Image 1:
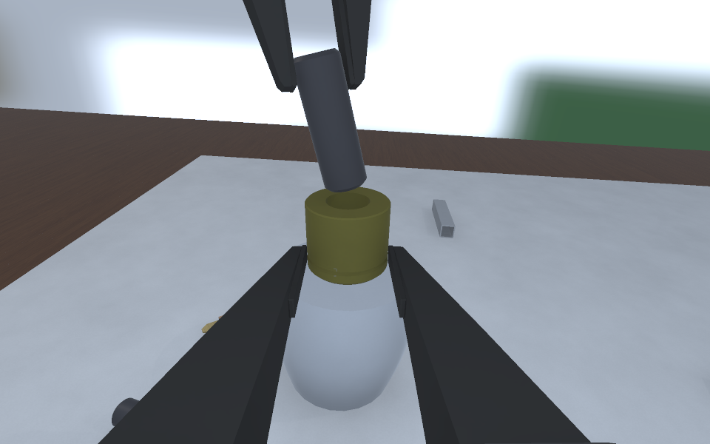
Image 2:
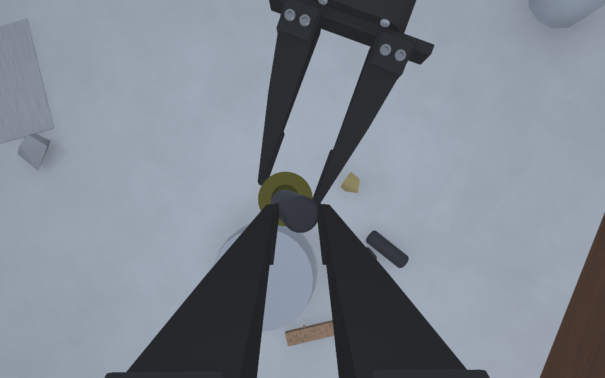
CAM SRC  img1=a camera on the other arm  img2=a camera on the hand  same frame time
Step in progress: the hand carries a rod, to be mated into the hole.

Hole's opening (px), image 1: (347, 200)
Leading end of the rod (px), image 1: (346, 185)
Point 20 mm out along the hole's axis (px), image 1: (348, 138)
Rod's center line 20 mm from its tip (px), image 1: (331, 123)
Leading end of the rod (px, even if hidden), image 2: (284, 203)
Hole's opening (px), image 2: (285, 198)
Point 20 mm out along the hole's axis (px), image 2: (283, 199)
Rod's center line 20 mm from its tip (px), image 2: (291, 208)
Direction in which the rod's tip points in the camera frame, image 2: [-0.22, -0.06, 0.97]
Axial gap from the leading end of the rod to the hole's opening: 4.5 mm
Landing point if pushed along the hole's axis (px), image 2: (284, 203)
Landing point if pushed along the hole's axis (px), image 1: (346, 198)
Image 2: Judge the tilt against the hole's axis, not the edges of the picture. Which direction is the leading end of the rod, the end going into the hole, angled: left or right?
left
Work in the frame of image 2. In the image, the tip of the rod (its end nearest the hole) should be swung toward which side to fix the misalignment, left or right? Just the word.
right
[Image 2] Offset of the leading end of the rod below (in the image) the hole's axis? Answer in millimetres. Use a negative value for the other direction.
2.2
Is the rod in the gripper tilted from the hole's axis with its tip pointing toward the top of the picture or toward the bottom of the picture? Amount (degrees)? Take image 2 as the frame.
4° up
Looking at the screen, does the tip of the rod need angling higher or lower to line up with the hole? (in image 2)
Lower
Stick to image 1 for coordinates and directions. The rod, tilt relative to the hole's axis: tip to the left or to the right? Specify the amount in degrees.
13° right
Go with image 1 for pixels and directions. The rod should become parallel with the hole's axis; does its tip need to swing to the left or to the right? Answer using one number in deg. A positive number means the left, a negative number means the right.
13
